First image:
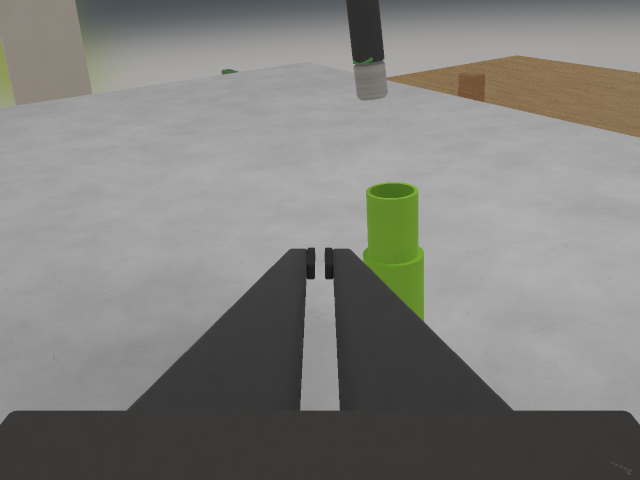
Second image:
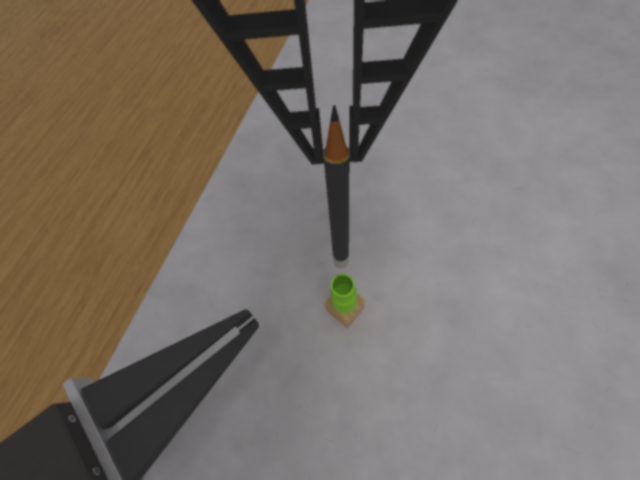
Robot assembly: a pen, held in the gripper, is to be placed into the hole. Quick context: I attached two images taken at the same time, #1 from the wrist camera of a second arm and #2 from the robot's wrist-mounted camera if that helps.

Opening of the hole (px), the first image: (392, 190)
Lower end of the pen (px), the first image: (372, 98)
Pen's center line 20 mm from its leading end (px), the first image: (366, 38)
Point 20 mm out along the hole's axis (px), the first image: (391, 135)
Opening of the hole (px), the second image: (342, 285)
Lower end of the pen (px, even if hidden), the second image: (341, 262)
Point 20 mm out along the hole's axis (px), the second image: (341, 277)
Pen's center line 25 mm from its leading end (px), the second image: (340, 244)
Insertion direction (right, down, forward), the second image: [0.10, 0.39, 0.92]
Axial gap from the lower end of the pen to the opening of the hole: 32 mm
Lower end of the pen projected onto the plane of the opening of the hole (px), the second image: (342, 275)
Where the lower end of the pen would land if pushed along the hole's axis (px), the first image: (375, 186)
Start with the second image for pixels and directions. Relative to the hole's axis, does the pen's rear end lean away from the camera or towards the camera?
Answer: Away
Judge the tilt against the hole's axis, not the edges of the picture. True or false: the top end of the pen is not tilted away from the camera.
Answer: False
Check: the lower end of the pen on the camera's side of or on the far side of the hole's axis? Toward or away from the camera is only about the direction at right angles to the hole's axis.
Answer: Far side
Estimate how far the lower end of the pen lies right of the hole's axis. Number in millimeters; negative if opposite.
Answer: 1
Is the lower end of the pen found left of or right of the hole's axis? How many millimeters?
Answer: 1 mm right
